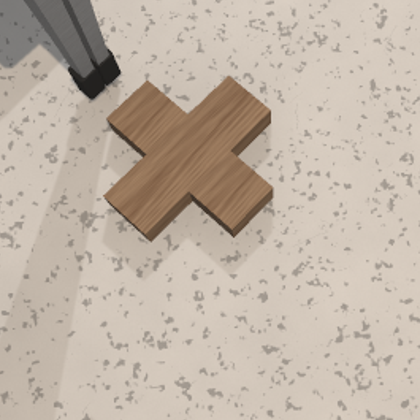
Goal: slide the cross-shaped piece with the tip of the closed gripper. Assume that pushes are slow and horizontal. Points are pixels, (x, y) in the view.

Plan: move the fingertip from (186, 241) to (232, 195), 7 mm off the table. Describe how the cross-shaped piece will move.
It slides, and turns counterclockwise by about 25° (seen from above).
